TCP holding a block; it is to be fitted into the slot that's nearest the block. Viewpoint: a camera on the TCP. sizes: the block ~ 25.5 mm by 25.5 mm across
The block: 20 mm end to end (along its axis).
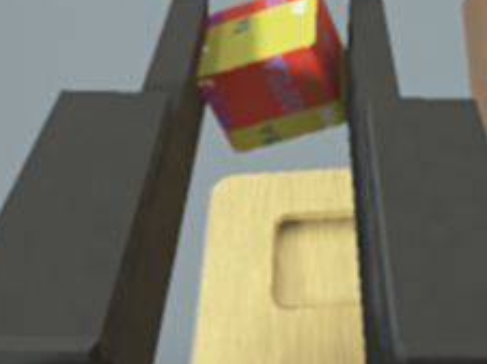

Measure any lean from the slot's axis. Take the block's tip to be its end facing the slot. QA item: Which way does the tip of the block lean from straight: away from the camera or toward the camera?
The tip leans 9° toward the camera.

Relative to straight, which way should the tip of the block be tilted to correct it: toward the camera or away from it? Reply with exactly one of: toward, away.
away

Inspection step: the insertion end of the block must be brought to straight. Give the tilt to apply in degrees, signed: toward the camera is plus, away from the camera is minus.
-9°

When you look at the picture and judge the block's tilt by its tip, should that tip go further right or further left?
The tip should go further left.

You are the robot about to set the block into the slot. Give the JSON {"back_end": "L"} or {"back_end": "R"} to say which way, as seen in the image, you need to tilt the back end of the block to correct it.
{"back_end": "R"}

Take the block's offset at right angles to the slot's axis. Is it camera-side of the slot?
Yes.

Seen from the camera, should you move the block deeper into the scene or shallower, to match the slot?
Deeper

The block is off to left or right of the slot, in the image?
Left

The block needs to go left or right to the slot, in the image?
Right
